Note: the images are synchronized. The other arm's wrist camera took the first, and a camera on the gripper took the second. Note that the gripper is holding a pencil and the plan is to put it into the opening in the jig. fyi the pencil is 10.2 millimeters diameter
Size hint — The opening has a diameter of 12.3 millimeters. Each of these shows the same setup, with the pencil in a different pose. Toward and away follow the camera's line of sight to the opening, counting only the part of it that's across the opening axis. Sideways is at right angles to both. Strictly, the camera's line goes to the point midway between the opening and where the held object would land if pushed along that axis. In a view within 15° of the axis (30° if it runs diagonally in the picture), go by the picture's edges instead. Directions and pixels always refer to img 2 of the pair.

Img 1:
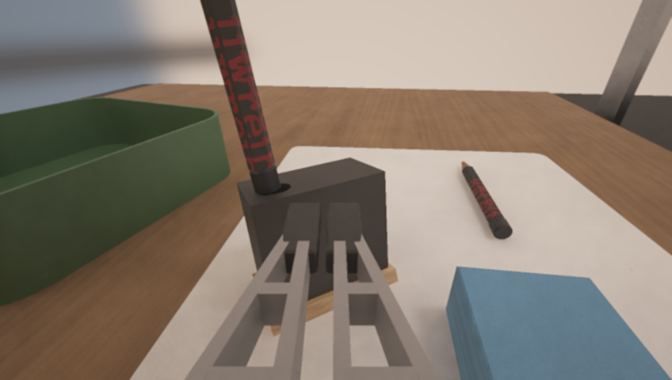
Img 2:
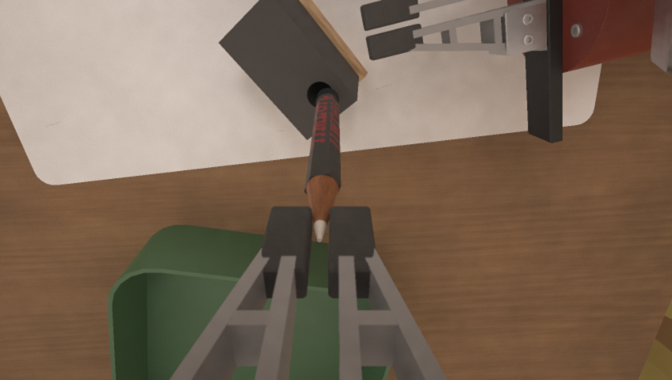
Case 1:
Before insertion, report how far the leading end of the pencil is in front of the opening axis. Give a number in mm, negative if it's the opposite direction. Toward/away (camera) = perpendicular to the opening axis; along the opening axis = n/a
0.0

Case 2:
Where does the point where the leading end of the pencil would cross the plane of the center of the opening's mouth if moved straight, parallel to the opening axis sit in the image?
[328, 98]

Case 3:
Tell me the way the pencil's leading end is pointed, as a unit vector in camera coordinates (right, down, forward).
[0.00, -0.51, 0.86]

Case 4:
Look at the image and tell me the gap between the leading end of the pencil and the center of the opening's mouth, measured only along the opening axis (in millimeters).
0.5

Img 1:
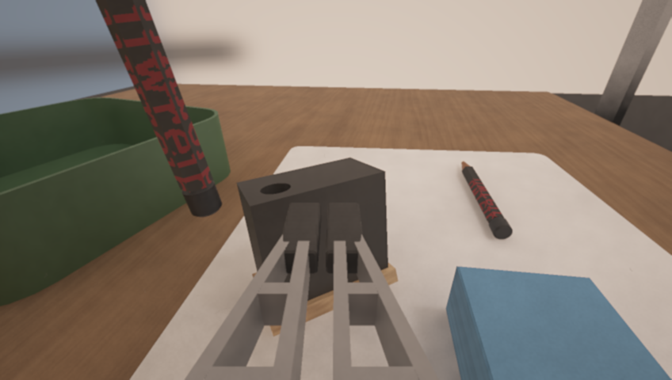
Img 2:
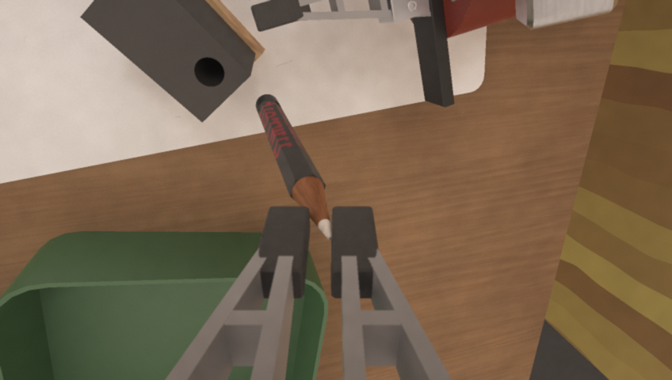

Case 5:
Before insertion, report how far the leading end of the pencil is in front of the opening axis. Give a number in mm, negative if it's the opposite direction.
-4.7

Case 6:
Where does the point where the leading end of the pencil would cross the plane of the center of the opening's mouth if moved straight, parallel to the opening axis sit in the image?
[267, 104]

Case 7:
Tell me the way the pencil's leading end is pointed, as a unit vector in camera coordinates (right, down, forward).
[-0.29, -0.48, 0.83]

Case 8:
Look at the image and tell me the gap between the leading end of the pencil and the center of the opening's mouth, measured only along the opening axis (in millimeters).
0.9

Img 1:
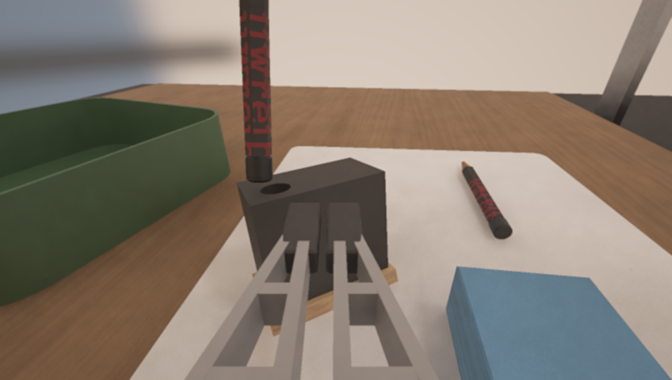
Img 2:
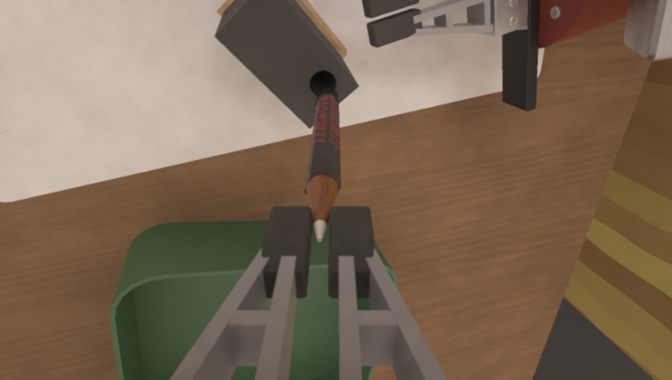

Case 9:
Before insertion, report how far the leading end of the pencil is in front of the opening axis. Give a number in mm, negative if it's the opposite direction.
-5.7

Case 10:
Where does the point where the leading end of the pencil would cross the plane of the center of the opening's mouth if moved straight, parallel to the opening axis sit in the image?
[326, 95]

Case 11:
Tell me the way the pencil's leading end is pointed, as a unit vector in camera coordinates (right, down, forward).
[0.00, -0.51, 0.86]

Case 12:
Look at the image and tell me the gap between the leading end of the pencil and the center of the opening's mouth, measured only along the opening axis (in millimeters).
3.9

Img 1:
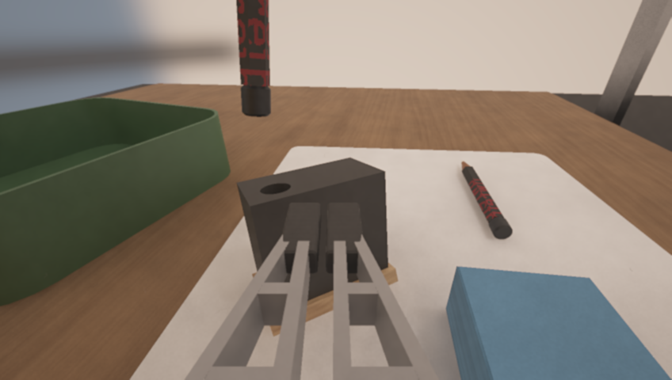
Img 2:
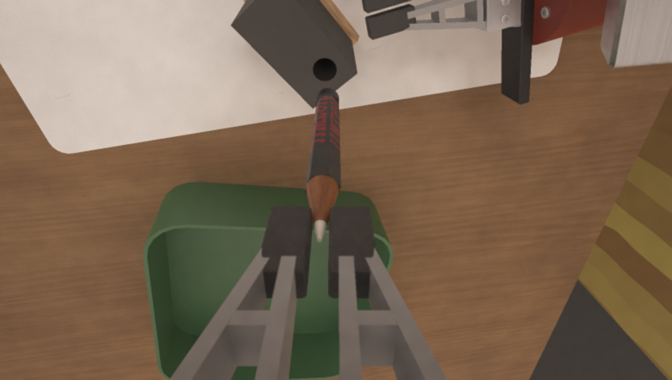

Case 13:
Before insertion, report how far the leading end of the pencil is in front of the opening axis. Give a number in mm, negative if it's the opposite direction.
-1.5

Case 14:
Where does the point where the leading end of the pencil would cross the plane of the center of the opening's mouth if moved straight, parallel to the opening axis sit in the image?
[327, 72]

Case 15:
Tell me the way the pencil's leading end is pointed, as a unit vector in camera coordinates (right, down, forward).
[0.00, -0.51, 0.86]

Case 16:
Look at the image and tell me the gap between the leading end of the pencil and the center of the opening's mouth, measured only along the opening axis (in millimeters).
29.1

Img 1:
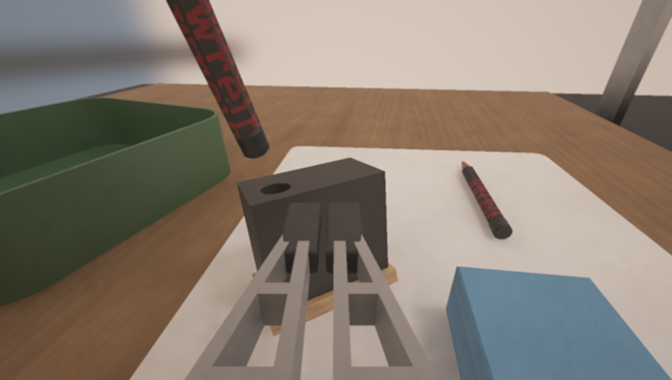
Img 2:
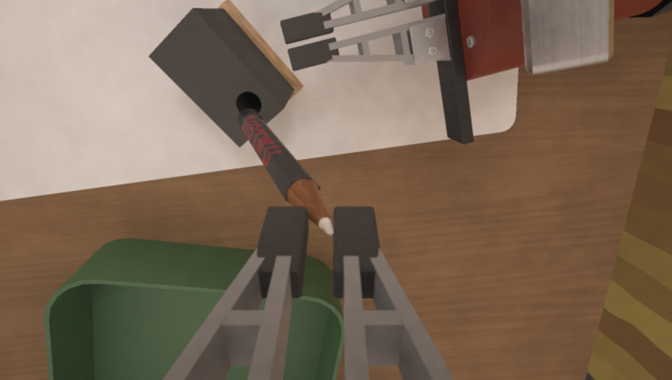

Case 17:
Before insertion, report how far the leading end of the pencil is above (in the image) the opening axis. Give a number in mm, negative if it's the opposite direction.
-3.1

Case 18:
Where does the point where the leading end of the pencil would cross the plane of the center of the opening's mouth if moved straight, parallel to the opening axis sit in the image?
[255, 110]

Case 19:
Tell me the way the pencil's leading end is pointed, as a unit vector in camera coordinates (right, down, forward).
[-0.38, -0.41, 0.83]

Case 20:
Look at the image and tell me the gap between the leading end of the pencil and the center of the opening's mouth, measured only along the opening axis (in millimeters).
16.0

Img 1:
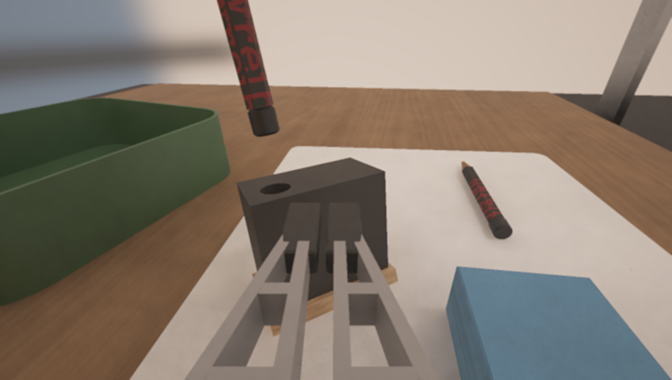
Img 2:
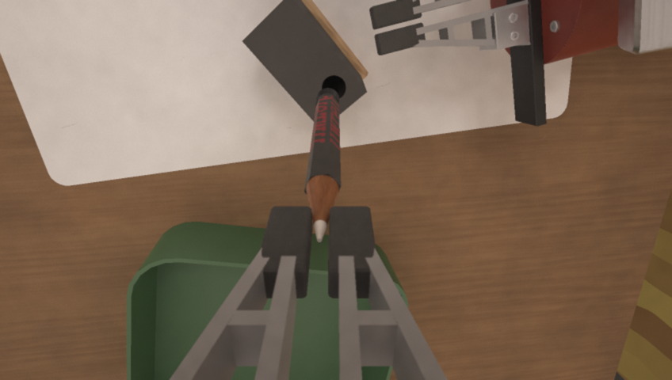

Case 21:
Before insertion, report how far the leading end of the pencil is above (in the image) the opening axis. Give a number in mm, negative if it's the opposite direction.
-0.7

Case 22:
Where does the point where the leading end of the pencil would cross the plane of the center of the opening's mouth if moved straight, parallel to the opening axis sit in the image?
[328, 89]

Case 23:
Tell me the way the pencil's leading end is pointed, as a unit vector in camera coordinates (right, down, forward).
[0.00, -0.51, 0.86]

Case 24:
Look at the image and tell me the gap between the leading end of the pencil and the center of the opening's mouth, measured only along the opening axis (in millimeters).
21.3
